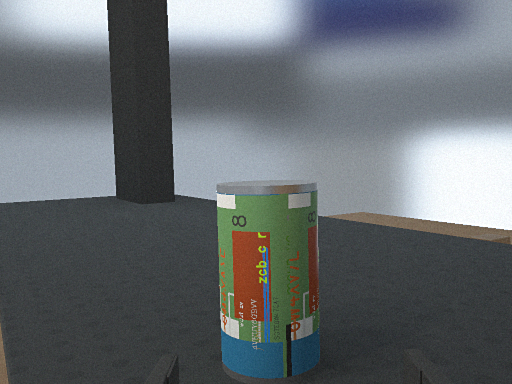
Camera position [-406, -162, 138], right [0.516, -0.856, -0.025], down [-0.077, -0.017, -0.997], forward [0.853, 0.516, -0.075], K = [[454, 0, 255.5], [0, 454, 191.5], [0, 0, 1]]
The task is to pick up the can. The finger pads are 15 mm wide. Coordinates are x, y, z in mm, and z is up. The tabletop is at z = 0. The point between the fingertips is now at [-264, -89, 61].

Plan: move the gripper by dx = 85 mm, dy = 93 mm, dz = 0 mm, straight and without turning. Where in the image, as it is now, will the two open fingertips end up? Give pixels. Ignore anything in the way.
[154, 284] and [283, 281]

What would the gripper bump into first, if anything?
The can

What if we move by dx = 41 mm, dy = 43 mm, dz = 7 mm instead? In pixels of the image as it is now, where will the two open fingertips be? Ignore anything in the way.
[167, 304] and [333, 300]

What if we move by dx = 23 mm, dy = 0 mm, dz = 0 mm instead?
[216, 351] and [416, 346]

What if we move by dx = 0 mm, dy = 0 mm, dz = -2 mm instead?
[179, 378] and [403, 373]

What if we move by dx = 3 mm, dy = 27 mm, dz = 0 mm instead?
[131, 356] and [335, 352]

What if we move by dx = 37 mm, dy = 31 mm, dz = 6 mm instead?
[180, 314] and [354, 310]
